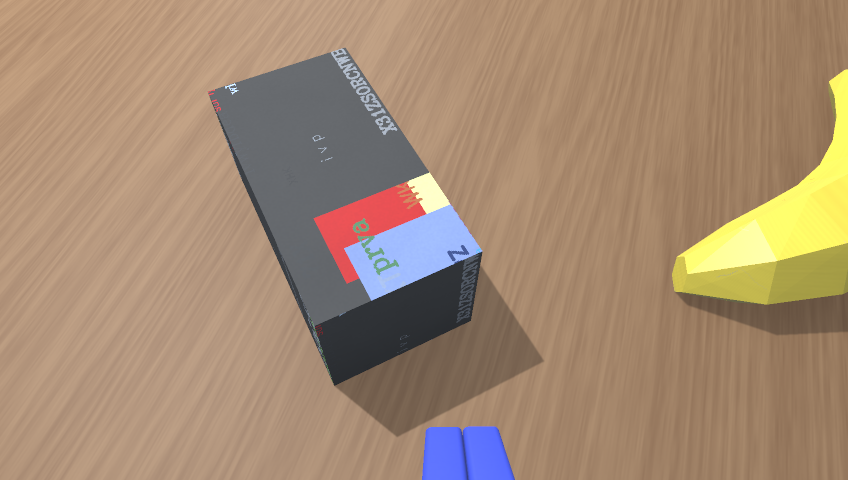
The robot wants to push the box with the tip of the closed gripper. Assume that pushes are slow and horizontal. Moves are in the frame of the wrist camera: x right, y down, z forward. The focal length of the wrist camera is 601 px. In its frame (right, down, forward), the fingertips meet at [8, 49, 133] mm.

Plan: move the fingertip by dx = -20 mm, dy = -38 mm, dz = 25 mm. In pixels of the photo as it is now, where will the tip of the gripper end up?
[379, 282]

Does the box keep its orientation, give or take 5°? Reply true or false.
true

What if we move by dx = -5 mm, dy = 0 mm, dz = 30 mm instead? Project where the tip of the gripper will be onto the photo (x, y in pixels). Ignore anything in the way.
[437, 421]

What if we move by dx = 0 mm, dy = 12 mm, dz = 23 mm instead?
[456, 477]

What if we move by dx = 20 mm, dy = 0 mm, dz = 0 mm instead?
[549, 462]

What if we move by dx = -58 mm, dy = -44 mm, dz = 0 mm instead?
[198, 264]
